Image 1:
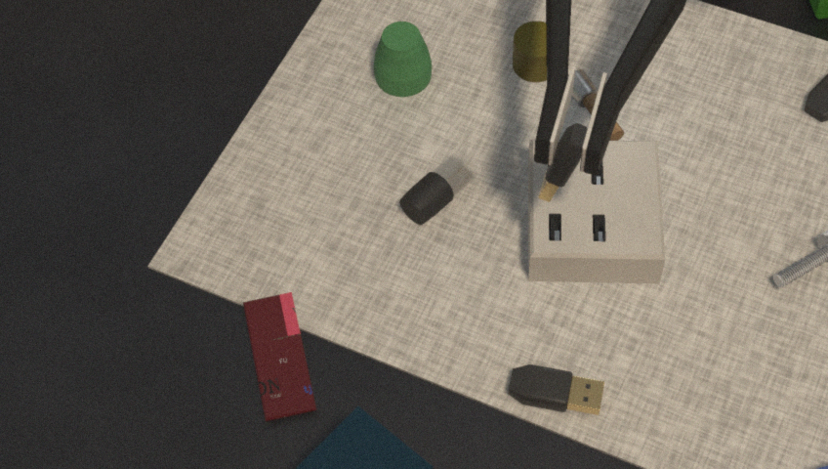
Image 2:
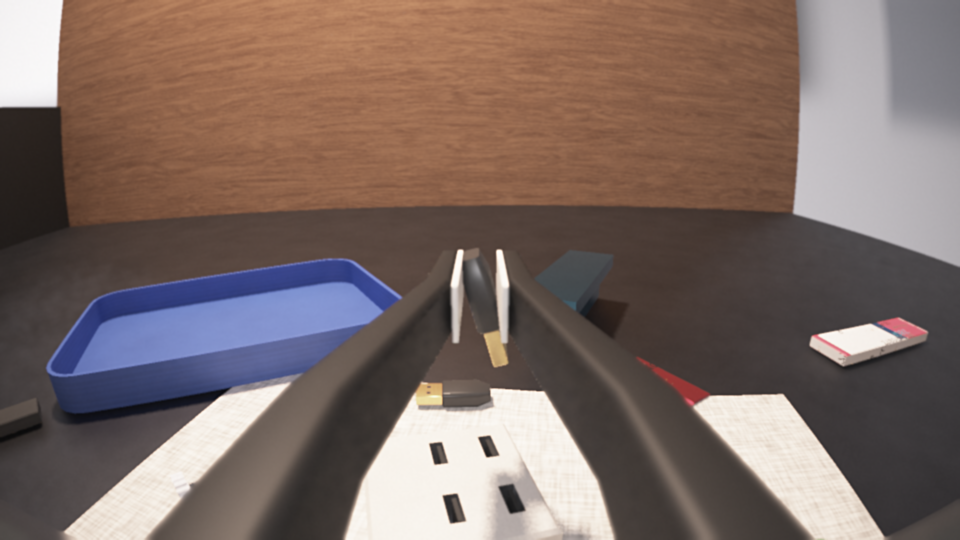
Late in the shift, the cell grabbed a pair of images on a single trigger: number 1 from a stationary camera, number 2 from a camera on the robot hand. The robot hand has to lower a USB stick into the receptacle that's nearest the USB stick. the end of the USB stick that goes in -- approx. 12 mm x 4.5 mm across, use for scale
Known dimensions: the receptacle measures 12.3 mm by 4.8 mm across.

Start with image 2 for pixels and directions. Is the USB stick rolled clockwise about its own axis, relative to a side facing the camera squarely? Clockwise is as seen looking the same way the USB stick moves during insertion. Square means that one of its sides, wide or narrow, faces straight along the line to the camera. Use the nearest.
Yes
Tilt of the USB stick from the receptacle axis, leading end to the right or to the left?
Right
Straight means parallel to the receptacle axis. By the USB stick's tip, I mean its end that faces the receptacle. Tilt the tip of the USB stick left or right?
Left
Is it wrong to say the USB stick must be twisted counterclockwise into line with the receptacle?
No
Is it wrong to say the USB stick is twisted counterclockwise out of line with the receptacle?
Yes
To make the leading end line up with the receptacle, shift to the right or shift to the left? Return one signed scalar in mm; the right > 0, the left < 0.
-3.4
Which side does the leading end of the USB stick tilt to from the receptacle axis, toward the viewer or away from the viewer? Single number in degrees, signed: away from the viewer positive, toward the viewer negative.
4
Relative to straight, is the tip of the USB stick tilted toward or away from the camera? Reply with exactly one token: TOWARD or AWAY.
AWAY
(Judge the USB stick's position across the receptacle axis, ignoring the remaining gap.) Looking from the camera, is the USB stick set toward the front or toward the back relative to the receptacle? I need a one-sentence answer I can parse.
It is set toward the back.
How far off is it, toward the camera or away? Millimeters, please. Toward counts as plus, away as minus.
-4.7 mm
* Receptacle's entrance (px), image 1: (555, 227)
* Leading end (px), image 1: (547, 187)
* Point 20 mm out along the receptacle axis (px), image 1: (558, 197)
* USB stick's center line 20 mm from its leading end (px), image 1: (565, 157)
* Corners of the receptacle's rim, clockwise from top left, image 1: (548, 213), (561, 213), (561, 240), (548, 240)
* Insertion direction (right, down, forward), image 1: [0.03, 0.54, 0.84]
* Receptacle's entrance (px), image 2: (488, 446)
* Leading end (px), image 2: (500, 355)
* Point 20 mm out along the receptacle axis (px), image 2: (488, 395)
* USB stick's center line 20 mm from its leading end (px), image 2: (483, 298)
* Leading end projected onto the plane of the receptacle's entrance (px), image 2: (498, 437)
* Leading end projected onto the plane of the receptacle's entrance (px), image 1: (543, 234)
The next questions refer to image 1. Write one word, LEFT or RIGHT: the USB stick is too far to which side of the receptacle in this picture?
LEFT
